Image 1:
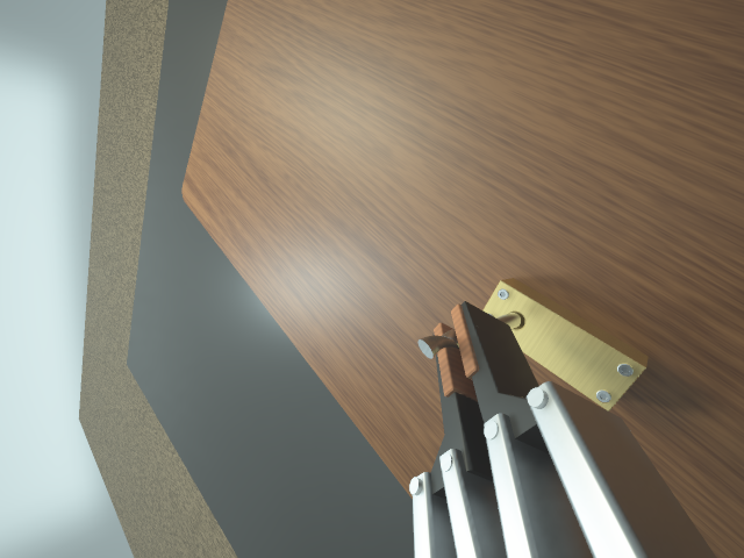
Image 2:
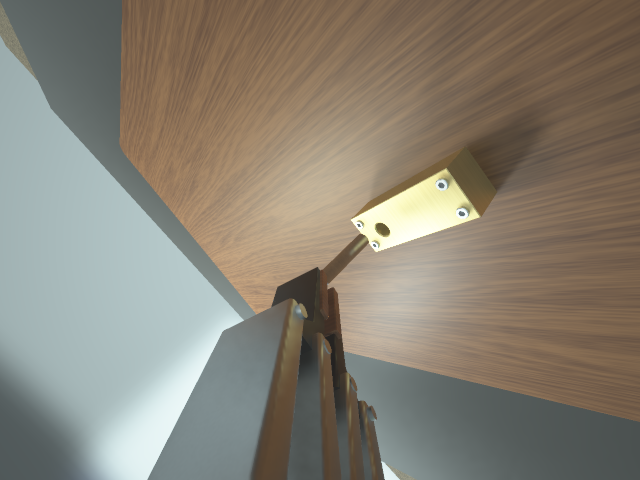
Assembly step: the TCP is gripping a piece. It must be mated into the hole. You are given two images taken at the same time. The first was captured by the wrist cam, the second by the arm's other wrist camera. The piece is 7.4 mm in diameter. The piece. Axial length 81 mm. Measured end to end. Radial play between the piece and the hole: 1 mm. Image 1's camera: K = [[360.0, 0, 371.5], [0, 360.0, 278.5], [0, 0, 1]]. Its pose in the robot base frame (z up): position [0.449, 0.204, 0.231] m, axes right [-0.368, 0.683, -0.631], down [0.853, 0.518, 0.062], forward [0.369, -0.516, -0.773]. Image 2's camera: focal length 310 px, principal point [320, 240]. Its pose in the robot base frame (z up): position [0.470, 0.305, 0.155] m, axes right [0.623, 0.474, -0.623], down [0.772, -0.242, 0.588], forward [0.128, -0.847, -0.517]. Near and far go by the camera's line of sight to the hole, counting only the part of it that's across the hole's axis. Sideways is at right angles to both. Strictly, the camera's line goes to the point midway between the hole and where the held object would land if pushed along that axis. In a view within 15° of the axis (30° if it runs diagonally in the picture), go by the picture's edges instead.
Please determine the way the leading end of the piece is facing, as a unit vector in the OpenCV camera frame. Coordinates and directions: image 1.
[0.65, -0.03, 0.76]
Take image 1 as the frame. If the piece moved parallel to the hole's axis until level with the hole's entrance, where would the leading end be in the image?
[523, 315]
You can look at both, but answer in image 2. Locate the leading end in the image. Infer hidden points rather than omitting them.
[364, 238]
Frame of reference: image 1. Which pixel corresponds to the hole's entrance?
[515, 321]
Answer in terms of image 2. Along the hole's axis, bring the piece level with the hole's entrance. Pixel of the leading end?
[379, 222]
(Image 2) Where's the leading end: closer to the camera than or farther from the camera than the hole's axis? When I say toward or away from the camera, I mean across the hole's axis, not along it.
closer
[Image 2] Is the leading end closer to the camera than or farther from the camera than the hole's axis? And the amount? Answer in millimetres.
3 mm closer
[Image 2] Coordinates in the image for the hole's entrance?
[382, 229]
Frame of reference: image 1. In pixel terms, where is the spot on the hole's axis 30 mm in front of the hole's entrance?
[494, 330]
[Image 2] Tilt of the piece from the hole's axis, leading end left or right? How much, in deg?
2 deg right
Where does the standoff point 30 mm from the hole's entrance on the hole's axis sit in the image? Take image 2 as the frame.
[353, 261]
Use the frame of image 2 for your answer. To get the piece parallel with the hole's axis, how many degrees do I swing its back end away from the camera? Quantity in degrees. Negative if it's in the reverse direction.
-2
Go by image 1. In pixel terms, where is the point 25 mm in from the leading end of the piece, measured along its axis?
[493, 326]
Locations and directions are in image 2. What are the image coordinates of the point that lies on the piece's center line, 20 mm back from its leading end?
[342, 260]
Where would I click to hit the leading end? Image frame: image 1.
[513, 319]
